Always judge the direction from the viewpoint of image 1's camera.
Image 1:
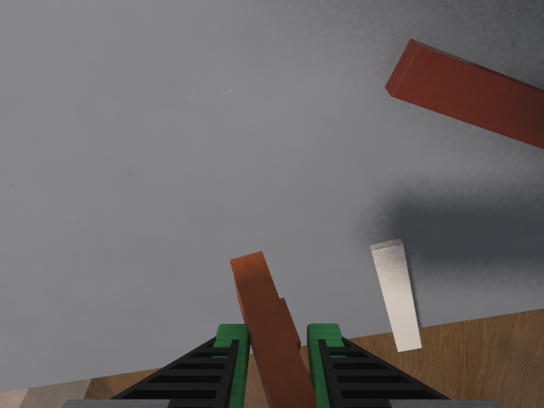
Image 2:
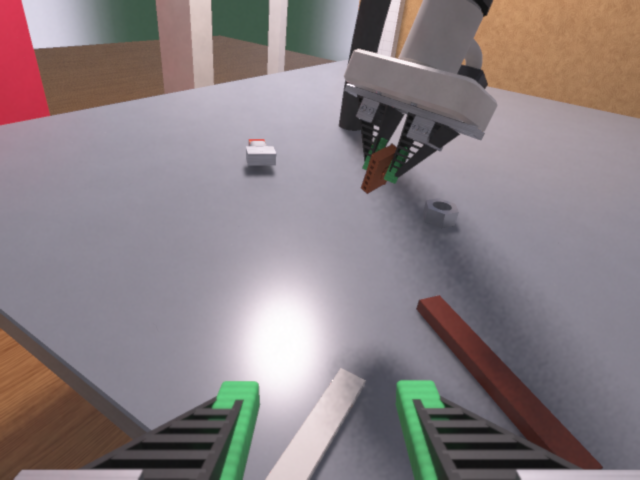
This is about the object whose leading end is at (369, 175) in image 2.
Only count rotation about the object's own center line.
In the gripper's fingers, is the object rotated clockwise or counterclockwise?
counterclockwise
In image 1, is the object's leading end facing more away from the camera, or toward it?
away
